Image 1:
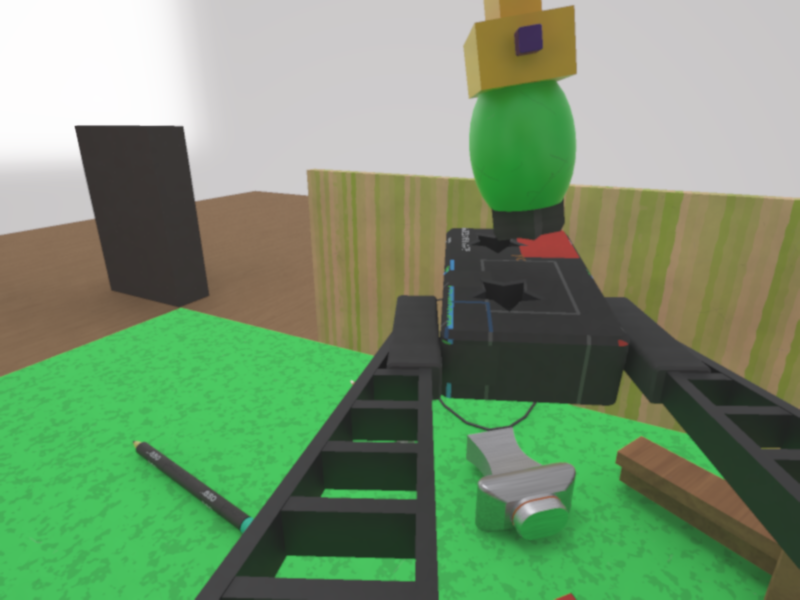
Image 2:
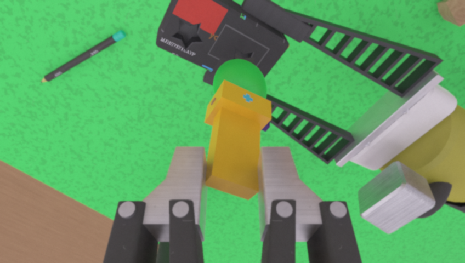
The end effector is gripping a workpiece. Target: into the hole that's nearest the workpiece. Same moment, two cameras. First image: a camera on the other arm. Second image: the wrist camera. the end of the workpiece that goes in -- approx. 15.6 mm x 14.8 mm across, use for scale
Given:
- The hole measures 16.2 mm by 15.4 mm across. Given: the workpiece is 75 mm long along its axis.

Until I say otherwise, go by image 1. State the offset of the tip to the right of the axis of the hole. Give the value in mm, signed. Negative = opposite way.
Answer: 3.6
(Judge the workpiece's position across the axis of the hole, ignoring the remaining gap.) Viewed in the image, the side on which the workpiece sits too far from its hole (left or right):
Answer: Right
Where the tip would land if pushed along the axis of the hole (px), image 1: (522, 284)
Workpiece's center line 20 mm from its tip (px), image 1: (520, 141)
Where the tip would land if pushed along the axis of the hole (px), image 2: (239, 53)
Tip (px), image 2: (242, 64)
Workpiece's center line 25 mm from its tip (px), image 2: (239, 95)
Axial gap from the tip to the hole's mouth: 12.7 mm
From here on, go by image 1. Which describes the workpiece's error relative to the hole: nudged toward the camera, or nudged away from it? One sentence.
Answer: It's nudged away from the camera.
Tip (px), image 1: (527, 234)
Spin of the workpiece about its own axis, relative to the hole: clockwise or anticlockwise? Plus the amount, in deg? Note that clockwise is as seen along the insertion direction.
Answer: Anticlockwise, 4.6 deg
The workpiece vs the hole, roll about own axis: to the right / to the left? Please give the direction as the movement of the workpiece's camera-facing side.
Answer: Right
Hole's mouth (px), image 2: (241, 62)
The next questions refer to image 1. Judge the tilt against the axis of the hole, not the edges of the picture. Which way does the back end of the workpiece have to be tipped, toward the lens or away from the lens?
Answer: Toward the lens
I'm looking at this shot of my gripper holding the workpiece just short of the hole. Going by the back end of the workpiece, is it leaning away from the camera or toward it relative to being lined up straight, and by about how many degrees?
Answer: Away from the camera, 6.4°
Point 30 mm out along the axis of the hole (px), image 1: (517, 159)
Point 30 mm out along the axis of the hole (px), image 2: (249, 93)
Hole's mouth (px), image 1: (505, 292)
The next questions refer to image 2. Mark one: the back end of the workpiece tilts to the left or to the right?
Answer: left
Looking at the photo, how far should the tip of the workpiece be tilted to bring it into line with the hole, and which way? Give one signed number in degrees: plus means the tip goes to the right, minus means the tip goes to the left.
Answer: -11.6°
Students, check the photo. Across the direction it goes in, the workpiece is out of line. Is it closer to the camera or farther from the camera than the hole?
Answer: Closer
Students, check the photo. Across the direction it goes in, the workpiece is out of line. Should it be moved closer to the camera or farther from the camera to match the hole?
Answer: Farther
